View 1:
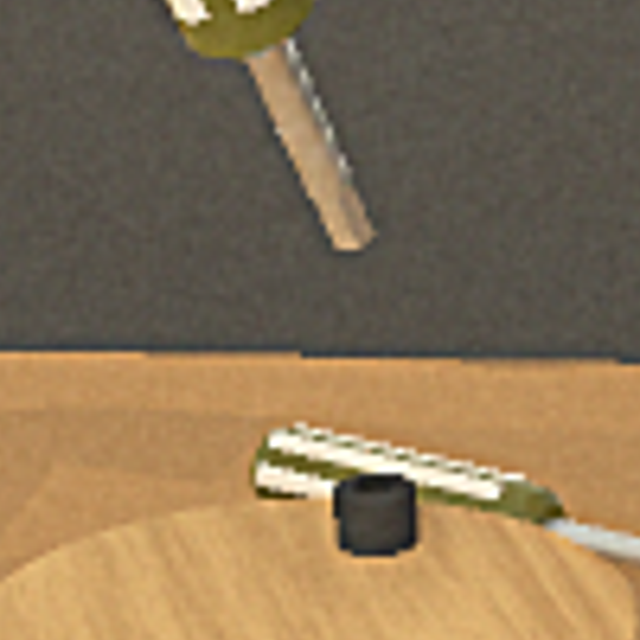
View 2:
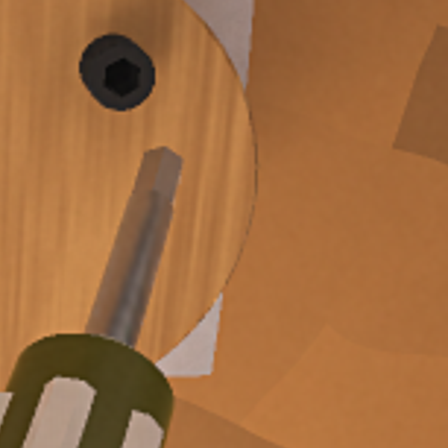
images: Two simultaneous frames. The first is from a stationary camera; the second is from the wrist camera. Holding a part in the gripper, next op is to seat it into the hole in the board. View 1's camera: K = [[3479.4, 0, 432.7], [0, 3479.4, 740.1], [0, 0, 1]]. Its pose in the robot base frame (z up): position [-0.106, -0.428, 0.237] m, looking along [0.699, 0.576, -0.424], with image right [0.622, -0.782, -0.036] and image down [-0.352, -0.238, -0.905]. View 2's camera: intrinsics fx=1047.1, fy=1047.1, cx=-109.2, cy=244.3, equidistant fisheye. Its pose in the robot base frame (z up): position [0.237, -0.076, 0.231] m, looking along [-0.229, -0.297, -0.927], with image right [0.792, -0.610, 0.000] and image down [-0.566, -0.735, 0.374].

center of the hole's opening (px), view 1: x=374, y=486
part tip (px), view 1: x=353, y=237
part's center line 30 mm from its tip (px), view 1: x=280, y=75
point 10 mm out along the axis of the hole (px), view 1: x=371, y=419
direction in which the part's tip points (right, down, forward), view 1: [0.30, 0.59, 0.75]
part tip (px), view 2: x=163, y=162
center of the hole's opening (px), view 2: x=122, y=77
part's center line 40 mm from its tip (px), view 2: x=96, y=381
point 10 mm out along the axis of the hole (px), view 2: x=135, y=91
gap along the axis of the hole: 0.0374 m
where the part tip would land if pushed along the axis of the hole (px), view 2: x=109, y=95
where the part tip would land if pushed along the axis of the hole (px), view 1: x=366, y=495
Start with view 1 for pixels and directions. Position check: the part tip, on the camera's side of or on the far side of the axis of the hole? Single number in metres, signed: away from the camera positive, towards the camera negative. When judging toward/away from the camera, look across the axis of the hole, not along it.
-0.0035
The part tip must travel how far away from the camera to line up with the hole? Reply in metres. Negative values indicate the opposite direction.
0.0035
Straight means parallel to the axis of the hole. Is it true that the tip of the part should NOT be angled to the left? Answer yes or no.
no
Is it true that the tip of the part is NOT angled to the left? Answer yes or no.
yes
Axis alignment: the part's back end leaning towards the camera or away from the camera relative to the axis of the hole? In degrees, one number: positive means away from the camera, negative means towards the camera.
-26
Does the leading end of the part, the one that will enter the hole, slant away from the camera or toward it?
away
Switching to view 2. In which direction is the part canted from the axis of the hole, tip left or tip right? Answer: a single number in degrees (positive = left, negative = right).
-21
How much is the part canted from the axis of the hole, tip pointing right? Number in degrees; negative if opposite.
21
